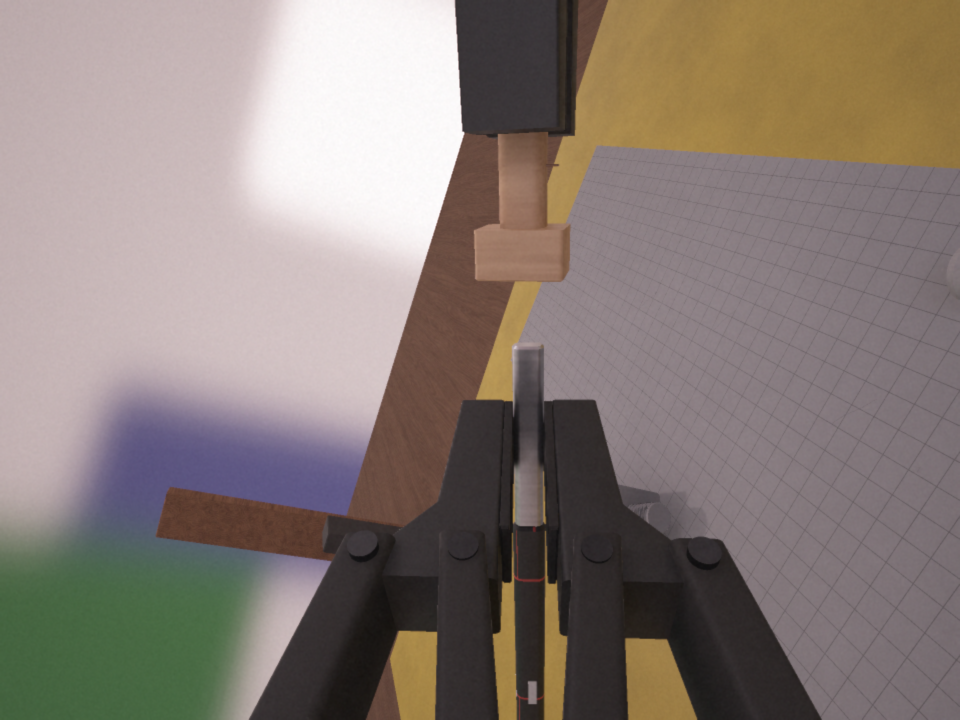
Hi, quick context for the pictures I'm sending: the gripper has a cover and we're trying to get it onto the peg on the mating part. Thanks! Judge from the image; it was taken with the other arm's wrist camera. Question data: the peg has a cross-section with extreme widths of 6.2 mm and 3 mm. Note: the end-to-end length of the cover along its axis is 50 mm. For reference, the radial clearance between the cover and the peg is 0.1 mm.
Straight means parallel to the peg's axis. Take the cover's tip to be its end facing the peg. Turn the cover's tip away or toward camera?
away

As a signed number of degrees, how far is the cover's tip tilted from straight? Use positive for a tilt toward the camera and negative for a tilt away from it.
+5°

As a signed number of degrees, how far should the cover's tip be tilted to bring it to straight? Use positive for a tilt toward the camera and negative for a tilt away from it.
-5°

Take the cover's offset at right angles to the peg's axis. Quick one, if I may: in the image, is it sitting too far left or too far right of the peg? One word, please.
left

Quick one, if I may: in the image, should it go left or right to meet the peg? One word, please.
right

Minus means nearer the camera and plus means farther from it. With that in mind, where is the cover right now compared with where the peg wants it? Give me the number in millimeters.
+5.5 mm

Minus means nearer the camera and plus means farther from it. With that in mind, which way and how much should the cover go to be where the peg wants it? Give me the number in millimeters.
-5.5 mm

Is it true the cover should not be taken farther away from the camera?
Yes
